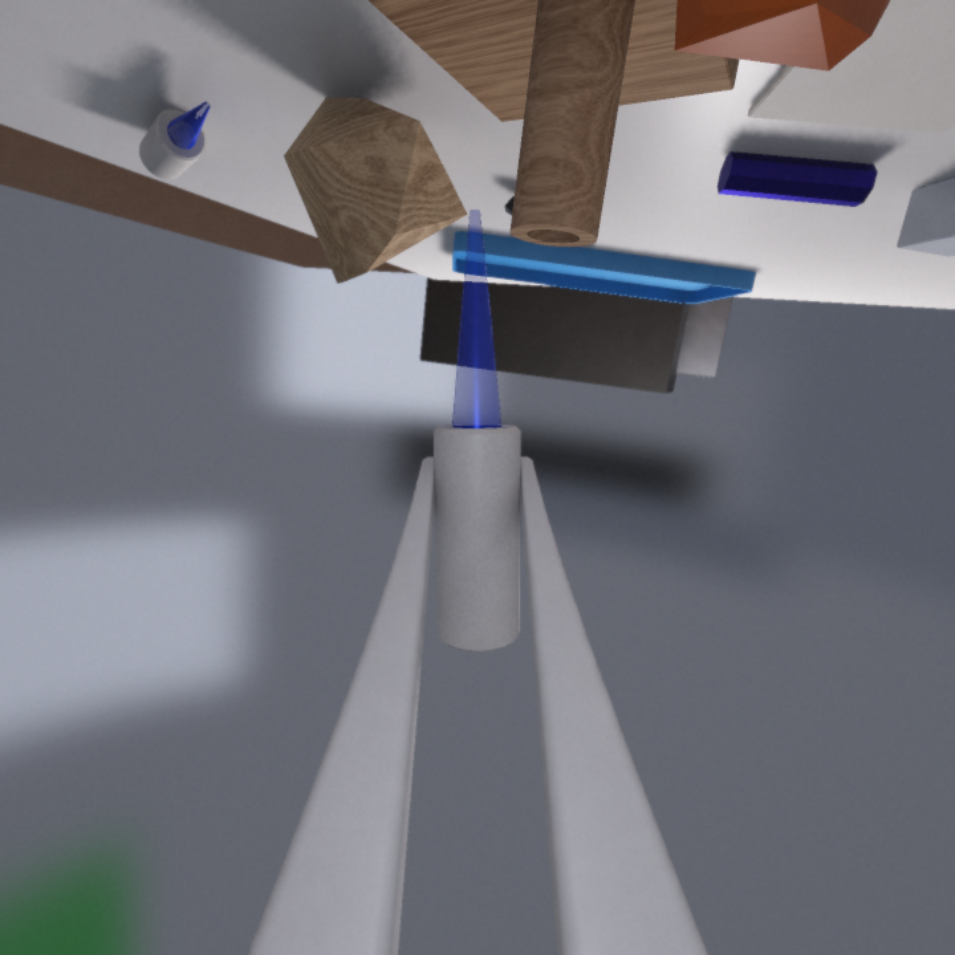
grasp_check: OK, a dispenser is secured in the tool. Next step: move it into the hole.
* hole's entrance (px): (553, 236)
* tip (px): (474, 211)
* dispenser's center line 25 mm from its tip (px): (476, 329)
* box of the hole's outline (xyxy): [526, 229, 579, 243]
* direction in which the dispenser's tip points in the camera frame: [-0.01, -0.99, -0.16]
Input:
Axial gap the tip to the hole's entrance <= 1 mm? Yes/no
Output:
yes
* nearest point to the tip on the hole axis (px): (553, 237)
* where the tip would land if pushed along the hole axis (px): (475, 209)
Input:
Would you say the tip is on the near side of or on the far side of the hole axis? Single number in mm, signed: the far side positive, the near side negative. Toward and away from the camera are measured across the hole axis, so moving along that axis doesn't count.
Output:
-16.2
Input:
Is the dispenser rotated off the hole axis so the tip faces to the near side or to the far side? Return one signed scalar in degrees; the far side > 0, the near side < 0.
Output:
4
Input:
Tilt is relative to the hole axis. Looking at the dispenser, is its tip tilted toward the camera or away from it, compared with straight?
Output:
away
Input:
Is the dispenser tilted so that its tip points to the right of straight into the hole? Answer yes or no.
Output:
no
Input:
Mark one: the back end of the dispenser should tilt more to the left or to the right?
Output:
left
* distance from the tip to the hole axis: 24.9 mm
